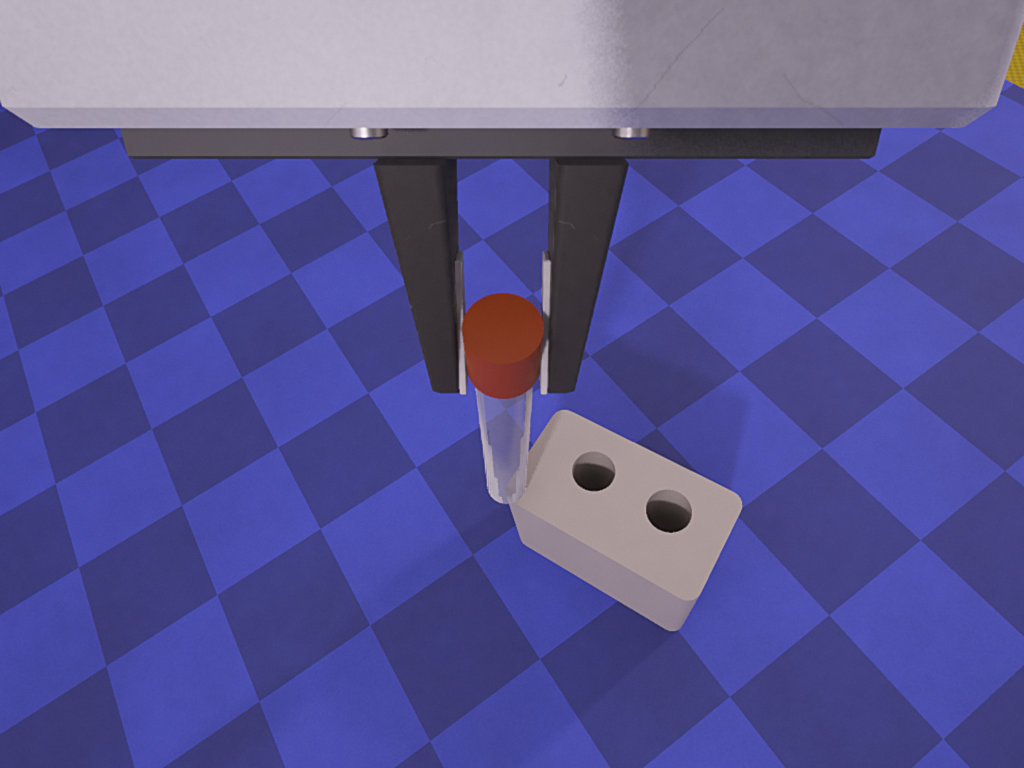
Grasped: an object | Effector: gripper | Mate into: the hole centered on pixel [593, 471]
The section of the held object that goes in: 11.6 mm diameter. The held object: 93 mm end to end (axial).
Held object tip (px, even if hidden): (506, 485)
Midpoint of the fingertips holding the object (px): (503, 387)
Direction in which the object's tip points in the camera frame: [0.00, 0.43, 0.90]
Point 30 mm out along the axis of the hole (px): (592, 425)
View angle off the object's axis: 16 degrees
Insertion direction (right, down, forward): [0.11, 0.51, 0.85]
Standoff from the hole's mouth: 3 mm
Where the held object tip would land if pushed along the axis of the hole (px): (507, 488)
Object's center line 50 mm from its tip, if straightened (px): (480, 404)
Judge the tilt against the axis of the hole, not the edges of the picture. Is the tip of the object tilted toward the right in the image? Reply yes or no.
no
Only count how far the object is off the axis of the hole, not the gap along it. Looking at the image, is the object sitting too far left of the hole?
Yes
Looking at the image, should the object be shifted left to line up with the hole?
No
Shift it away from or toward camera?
Away
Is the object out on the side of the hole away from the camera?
No
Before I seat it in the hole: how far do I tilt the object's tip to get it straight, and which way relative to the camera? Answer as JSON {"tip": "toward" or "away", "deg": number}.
{"tip": "toward", "deg": 6}
